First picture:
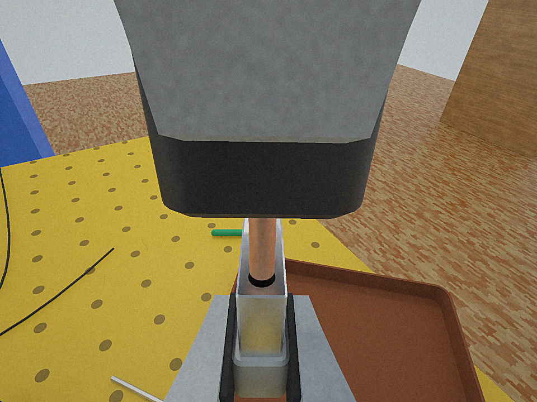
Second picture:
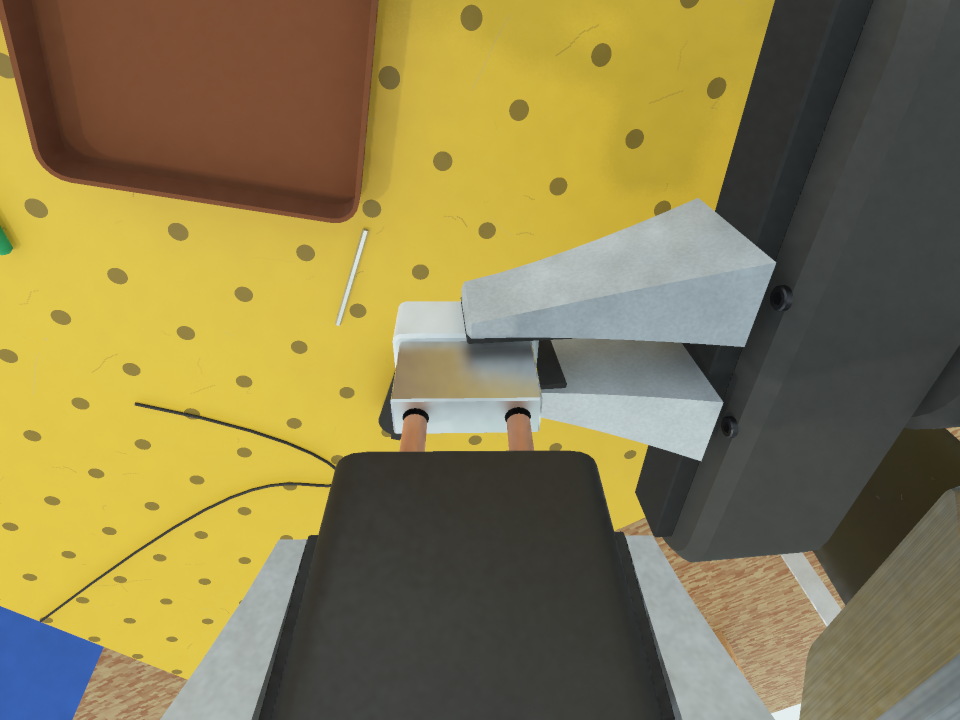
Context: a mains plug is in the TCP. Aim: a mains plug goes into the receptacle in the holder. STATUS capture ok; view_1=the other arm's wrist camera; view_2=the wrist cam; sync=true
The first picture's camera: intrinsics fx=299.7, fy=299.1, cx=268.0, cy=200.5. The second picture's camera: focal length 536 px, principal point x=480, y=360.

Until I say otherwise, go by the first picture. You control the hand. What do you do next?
It's lined up and straight, so guide it straight in.
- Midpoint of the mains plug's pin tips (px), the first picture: x=262, y=238
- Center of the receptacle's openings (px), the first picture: x=262, y=241
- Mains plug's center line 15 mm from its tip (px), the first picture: x=263, y=173
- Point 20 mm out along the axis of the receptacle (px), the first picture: x=263, y=152
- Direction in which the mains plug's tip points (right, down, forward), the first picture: [-0.02, 0.84, 0.54]
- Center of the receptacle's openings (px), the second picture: x=466, y=417
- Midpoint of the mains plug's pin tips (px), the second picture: x=467, y=420
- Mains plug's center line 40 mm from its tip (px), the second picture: x=467, y=641
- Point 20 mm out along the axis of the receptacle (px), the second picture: x=468, y=505
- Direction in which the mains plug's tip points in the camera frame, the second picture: [-0.02, -0.60, 0.80]
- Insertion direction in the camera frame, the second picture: [-0.03, -0.60, 0.80]
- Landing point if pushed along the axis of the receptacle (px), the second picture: x=466, y=417
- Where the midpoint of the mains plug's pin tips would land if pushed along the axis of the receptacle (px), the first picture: x=262, y=241
